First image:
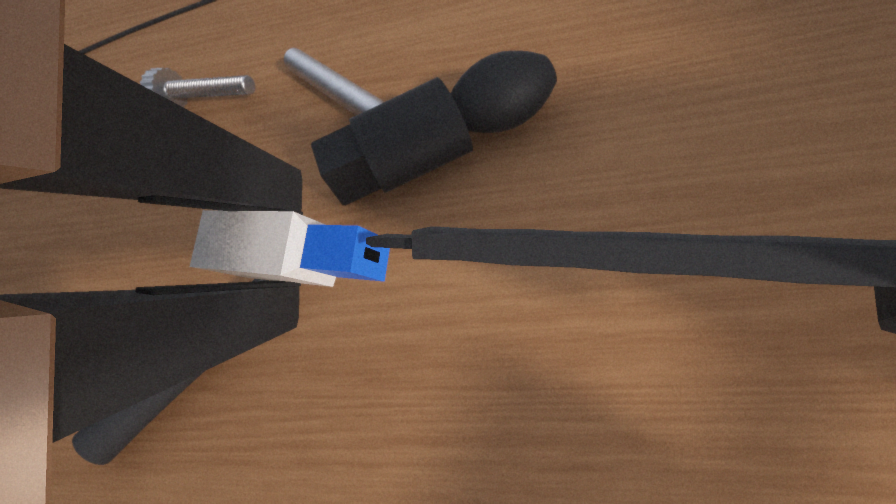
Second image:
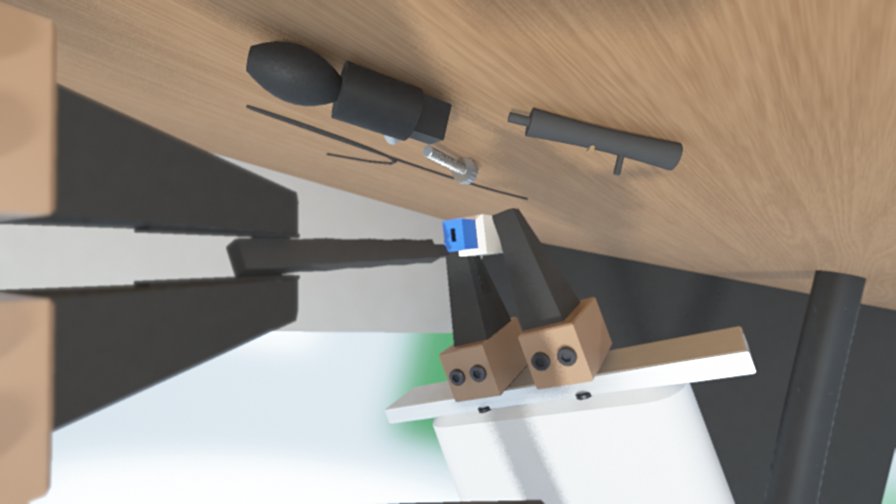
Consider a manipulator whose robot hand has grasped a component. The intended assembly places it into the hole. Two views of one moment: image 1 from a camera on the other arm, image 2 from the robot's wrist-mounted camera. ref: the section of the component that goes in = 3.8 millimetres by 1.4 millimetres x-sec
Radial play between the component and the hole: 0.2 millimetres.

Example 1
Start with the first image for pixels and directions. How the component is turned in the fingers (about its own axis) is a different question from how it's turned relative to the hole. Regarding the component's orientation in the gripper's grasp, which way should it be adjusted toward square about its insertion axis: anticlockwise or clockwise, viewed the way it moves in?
Clockwise
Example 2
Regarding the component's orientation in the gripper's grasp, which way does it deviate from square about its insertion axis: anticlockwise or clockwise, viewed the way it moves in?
Anticlockwise
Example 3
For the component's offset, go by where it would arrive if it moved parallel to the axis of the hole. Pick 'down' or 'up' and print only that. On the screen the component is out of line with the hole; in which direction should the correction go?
down
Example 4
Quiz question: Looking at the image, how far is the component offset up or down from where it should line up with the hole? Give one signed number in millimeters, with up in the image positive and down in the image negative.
+2.2 mm
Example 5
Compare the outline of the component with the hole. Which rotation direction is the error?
Counterclockwise
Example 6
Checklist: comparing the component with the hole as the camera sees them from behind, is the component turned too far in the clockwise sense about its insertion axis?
No
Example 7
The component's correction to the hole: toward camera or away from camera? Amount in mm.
Away from camera, 4.0 mm.
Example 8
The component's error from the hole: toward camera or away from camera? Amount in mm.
Toward camera, 4.0 mm.
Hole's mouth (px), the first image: [372, 255]
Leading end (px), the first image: [371, 239]
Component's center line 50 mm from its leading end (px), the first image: [843, 260]
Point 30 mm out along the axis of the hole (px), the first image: [584, 268]
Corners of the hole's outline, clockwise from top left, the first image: [365, 246], [380, 252], [378, 263], [363, 258]
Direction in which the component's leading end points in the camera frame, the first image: [-0.91, -0.05, 0.42]
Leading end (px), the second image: [446, 250]
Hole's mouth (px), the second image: [453, 235]
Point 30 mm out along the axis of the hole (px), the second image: [388, 233]
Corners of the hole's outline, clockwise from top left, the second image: [450, 228], [455, 227], [456, 241], [451, 242]
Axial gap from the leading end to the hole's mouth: 0.25 cm
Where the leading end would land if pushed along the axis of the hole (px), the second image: [450, 250]
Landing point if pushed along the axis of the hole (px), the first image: [356, 239]
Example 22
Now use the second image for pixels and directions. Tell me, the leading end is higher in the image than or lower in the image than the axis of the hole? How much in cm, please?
Lower, 0.45 cm
